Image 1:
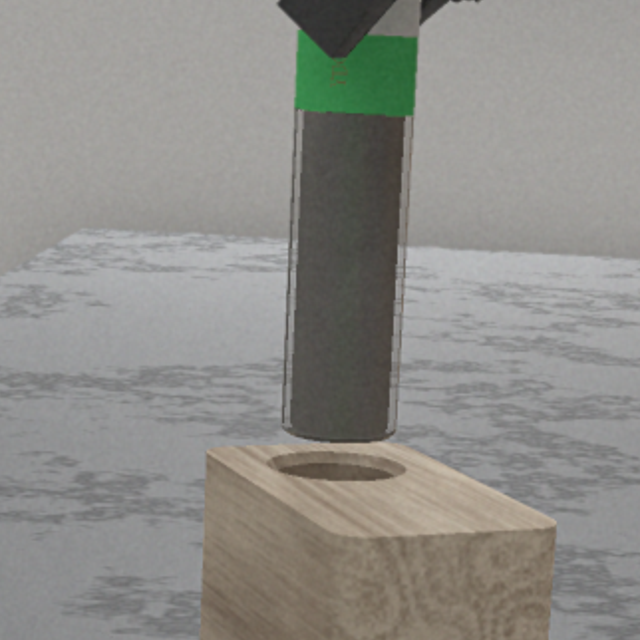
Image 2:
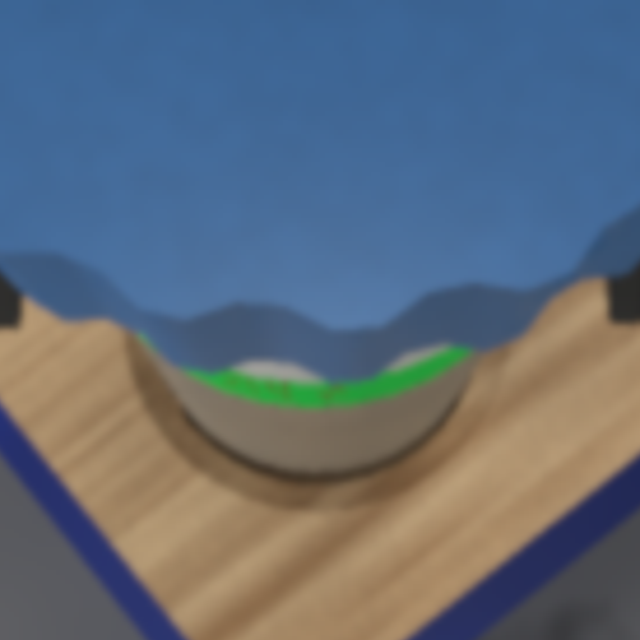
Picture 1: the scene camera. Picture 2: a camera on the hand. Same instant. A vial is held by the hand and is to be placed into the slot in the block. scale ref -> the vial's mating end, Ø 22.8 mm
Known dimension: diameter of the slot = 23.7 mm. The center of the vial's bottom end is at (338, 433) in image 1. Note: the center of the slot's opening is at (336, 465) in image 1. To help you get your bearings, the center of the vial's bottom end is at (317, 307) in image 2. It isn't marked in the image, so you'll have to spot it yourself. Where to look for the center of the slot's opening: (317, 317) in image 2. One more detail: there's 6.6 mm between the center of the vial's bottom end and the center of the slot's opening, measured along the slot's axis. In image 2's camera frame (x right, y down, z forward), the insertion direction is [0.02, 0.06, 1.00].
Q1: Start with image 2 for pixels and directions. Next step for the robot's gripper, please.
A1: It's lined up and straight, so guide it straight in.
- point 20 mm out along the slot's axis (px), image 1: (341, 365)
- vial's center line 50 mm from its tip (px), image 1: (351, 176)
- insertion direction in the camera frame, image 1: [-0.06, 0.97, 0.24]
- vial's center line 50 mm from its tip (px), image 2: (315, 199)
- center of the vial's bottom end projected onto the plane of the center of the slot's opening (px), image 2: (317, 317)
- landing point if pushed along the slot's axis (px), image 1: (336, 465)
